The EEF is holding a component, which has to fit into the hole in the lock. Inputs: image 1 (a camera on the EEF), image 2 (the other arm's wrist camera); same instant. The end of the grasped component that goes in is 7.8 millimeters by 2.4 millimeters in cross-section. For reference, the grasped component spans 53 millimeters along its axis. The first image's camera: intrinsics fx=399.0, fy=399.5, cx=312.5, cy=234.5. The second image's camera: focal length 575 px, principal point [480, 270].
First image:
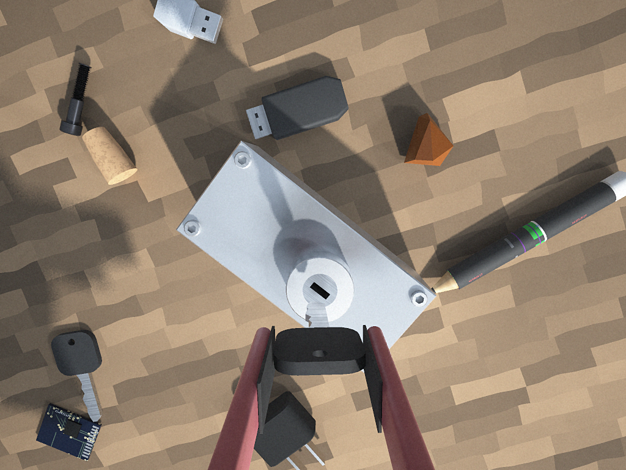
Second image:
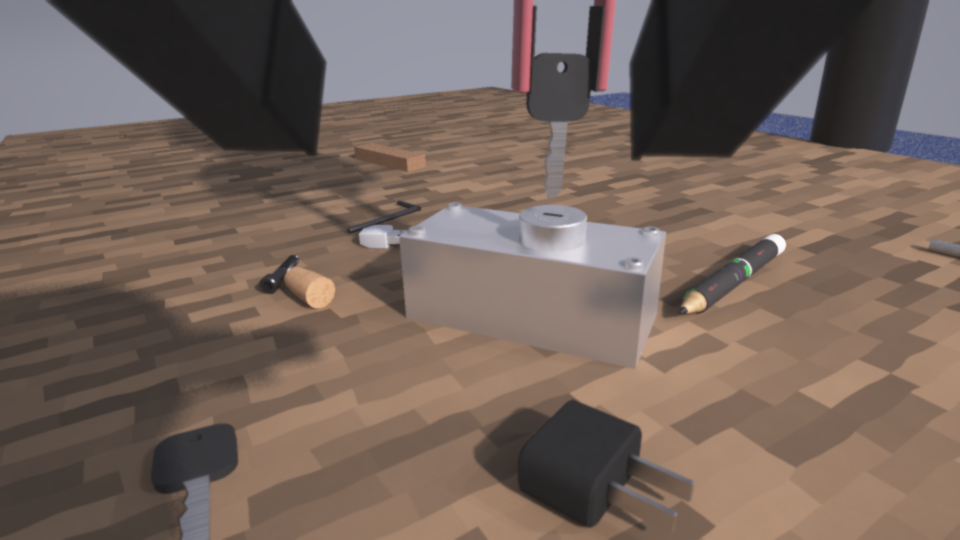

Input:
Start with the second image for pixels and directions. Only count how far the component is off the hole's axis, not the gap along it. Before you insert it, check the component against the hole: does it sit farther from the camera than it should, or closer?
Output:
Closer
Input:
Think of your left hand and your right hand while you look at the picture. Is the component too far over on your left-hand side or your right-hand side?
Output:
It's too far over on the left-hand side.
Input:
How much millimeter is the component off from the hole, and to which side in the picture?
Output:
1.0 mm to the left
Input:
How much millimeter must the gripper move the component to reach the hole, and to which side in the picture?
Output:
1.0 mm to the right
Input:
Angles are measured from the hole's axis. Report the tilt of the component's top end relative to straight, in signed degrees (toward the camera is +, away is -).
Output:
-4°
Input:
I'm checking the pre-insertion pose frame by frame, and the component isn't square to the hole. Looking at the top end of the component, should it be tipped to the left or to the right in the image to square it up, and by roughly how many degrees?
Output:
To the left, about 3°
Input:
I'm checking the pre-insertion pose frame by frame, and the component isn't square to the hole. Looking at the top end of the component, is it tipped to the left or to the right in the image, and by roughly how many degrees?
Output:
To the right, about 3°
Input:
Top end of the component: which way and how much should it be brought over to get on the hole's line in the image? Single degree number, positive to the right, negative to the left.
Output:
-3°
